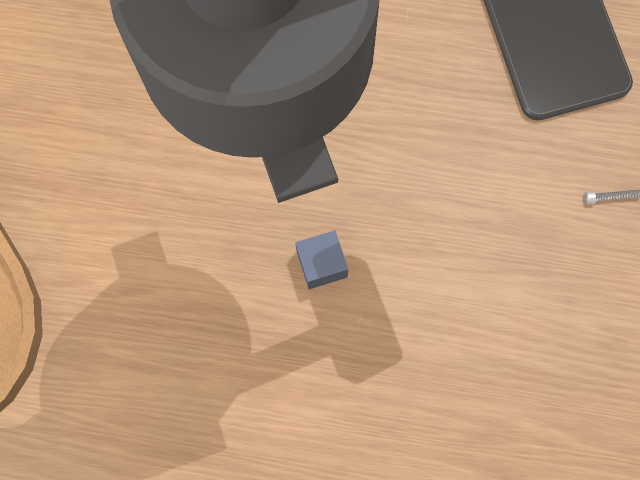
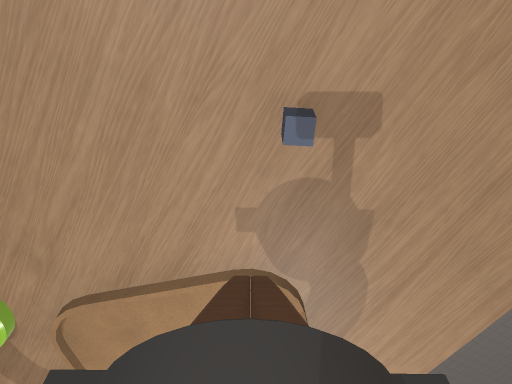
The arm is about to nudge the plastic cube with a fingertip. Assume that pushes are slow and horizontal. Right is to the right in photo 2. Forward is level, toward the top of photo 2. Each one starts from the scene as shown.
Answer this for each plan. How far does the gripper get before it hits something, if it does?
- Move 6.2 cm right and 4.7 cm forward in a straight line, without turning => All the way
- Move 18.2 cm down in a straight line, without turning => About 17.8 cm
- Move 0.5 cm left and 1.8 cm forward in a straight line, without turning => All the way
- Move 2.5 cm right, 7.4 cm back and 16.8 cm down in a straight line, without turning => All the way
